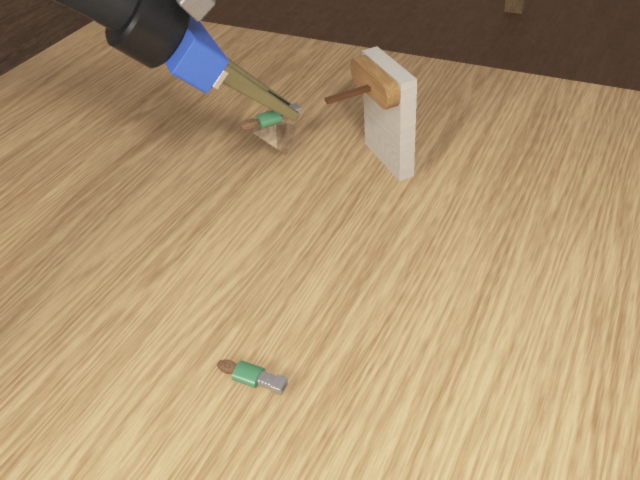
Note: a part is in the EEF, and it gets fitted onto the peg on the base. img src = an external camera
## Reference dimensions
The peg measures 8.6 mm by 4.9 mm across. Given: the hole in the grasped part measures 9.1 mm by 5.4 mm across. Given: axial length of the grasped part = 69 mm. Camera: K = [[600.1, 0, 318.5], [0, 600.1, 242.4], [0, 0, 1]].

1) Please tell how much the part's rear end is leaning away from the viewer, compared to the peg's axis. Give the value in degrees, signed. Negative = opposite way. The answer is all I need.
0

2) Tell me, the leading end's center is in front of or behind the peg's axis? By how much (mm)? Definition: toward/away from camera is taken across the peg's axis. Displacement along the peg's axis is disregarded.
Hard to tell from this view: somewhere between 2.0 mm in front and 13.0 mm behind. A closer look or another angle would help.

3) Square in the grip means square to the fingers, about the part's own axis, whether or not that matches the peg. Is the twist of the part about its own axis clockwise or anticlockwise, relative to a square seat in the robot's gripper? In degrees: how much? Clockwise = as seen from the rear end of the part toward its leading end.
Can't tell exactly from this view: probably between 20 deg clockwise and 17 deg anticlockwise. I'd look again from closer, or from another side.

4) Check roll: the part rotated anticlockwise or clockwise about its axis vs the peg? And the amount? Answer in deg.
Can't tell exactly from this view: somewhere between 23 deg clockwise and 13 deg anticlockwise. A closer look or another angle would help.
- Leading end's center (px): [299, 109]
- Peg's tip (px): [326, 101]
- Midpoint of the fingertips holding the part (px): [292, 112]
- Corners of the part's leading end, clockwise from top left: [296, 102], [301, 107], [302, 116], [297, 110]
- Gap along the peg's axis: 32.7 mm
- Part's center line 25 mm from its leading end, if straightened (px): [278, 115]
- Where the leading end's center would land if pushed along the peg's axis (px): [326, 101]
